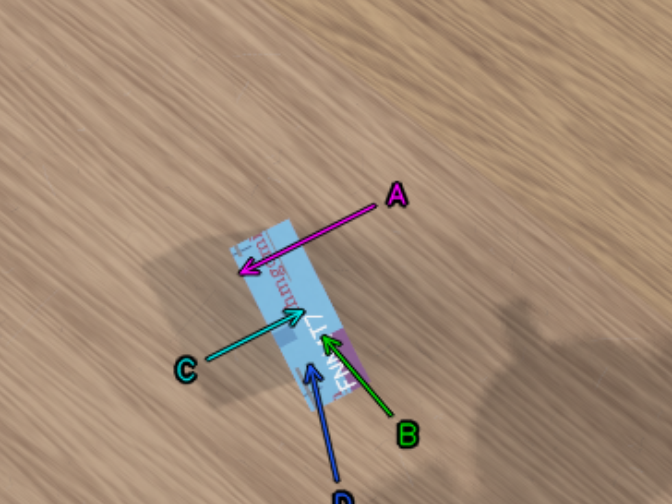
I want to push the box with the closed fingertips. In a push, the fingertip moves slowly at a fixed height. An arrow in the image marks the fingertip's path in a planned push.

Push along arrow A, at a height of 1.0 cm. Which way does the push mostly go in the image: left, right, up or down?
left

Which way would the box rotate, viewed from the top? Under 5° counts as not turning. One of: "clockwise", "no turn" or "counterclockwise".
counterclockwise
